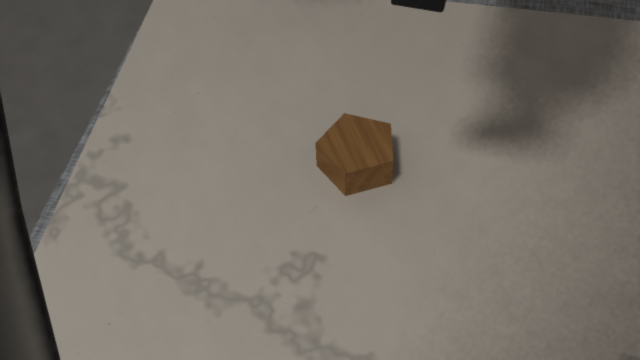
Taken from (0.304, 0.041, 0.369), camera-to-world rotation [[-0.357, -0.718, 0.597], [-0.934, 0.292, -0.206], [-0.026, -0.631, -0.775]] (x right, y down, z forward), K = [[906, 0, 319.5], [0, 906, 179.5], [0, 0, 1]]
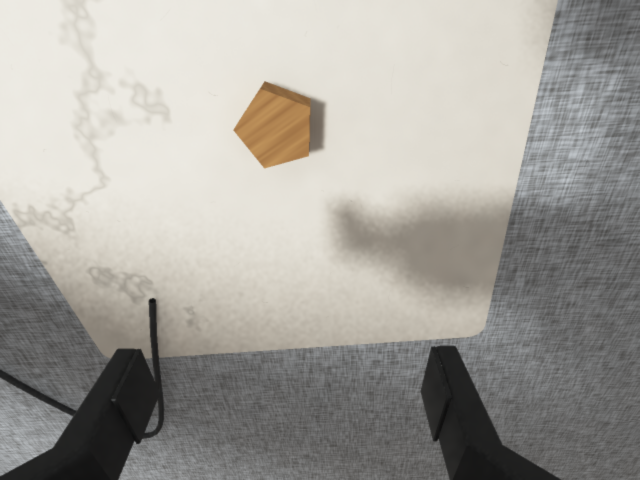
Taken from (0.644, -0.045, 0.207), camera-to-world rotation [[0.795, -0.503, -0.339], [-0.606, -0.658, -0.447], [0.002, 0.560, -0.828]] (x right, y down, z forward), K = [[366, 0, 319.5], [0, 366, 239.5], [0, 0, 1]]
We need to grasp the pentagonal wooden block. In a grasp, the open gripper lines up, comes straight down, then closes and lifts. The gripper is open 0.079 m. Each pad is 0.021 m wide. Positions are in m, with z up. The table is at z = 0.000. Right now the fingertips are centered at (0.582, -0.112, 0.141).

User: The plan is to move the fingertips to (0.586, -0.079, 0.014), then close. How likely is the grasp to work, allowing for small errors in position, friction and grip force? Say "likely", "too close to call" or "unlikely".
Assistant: likely

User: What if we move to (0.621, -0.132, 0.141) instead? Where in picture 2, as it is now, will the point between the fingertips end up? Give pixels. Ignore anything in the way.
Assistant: (441, 353)

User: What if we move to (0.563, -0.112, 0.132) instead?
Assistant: (243, 370)

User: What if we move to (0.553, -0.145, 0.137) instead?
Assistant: (285, 438)

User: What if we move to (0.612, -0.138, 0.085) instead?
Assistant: (390, 261)

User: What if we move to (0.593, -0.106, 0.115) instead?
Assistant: (306, 283)

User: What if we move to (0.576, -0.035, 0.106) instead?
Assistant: (101, 138)
